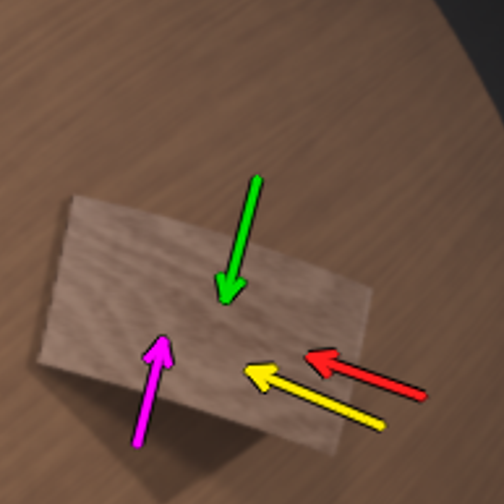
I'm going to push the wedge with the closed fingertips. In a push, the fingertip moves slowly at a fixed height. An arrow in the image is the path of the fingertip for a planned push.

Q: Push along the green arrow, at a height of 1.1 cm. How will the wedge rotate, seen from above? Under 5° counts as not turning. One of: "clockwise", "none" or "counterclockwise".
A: counterclockwise
